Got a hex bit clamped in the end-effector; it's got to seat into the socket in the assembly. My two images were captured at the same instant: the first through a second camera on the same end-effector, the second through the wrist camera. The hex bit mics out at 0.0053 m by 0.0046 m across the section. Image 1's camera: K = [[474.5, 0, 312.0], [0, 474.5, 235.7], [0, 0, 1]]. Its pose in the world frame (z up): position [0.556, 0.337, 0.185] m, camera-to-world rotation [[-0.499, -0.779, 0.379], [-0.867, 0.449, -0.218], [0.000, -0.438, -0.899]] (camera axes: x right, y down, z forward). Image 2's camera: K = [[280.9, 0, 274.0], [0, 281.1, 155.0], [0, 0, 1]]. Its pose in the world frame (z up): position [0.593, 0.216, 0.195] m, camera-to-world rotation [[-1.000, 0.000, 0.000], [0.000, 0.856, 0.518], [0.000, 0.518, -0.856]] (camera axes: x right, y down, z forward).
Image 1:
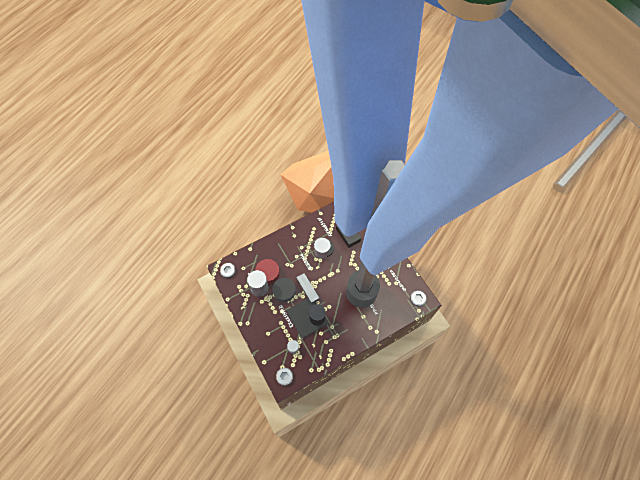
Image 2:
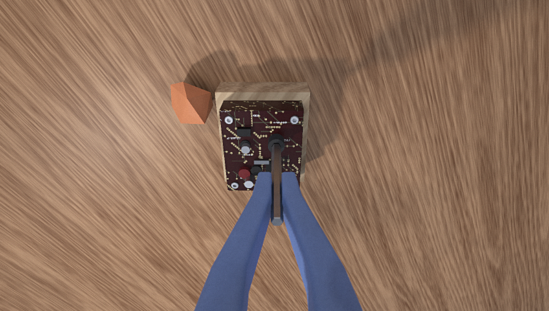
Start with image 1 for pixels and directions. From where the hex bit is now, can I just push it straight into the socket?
Yes. It's lined up and straight, so guide it straight in.
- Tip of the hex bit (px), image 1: (363,284)
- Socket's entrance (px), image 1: (363,284)
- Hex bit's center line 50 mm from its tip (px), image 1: (386,203)
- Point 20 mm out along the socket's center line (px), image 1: (370,259)
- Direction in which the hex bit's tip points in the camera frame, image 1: [0.00, 0.44, 0.90]
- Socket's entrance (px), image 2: (276,146)
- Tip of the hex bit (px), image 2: (276,146)
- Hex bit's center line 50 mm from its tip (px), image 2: (276,201)
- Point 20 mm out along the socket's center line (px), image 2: (276,164)
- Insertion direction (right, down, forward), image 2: [0.00, -0.52, 0.86]
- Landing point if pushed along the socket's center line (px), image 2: (276,146)
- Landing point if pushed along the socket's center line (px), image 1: (363,284)

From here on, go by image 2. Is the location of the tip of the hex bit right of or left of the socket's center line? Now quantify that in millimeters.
0.0 mm
